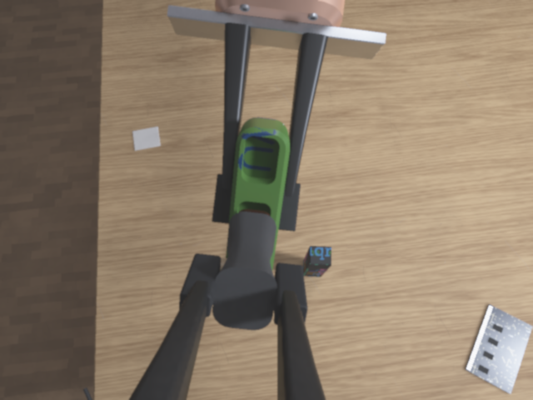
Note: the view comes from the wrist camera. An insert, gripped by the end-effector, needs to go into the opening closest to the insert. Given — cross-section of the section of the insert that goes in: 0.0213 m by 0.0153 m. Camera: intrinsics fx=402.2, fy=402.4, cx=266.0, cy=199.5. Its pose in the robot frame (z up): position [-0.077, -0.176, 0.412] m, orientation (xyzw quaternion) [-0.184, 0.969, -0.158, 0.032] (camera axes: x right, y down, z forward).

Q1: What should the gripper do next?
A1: It's lined up and straight, so guide it straight in.
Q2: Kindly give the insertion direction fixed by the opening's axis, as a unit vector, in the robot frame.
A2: [0.22, -0.61, -0.76]
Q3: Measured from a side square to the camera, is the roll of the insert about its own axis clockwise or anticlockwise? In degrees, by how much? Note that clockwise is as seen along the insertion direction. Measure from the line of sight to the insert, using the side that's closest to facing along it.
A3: 0°
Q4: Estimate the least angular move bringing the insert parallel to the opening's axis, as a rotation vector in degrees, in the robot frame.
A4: [0, 0, 0]
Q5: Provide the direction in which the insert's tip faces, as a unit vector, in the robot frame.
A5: [0.22, -0.61, -0.76]
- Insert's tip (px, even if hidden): (252, 229)
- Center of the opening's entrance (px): (252, 223)
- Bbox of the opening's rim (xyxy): [234, 200, 272, 245]
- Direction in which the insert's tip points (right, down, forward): [0.02, -0.37, 0.93]
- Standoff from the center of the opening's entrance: 6.6 mm
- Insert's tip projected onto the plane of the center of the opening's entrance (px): (253, 223)
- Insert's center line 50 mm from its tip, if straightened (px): (244, 292)
